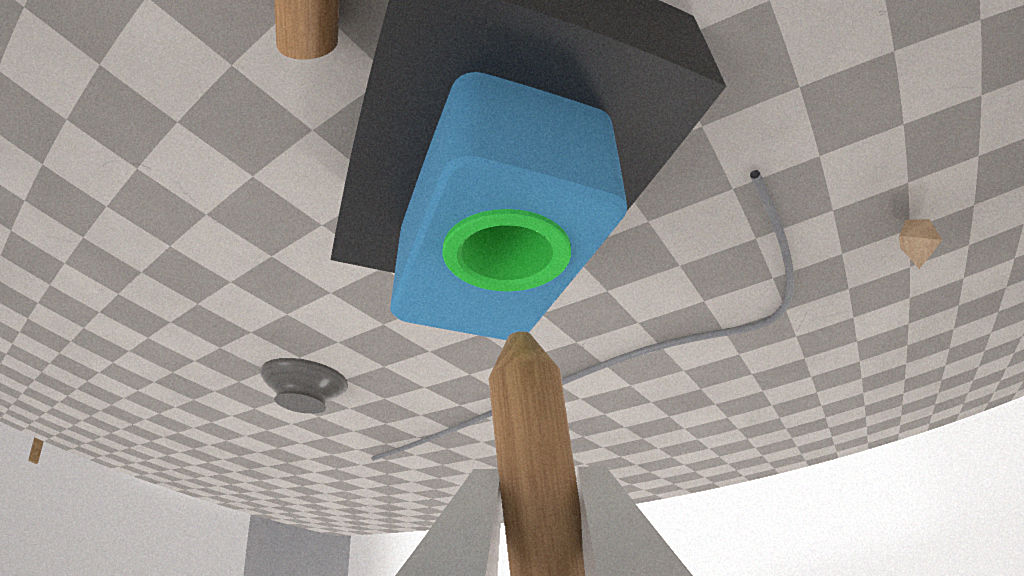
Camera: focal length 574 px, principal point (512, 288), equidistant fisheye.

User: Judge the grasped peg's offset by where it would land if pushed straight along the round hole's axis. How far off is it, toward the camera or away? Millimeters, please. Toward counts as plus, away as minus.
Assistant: -18.9 mm
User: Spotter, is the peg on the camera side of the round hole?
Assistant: No
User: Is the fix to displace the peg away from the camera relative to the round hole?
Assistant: No
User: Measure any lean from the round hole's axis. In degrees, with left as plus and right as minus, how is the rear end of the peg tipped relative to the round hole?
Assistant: -6.2°
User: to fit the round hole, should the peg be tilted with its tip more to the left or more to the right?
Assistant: right
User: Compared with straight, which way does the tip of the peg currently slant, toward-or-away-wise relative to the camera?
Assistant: Toward the camera
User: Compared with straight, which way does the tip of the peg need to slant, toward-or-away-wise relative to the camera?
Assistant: Away from the camera
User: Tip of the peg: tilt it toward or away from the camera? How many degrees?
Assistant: Away, 5.3°
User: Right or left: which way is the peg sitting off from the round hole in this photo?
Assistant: right
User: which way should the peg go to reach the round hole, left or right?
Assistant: left
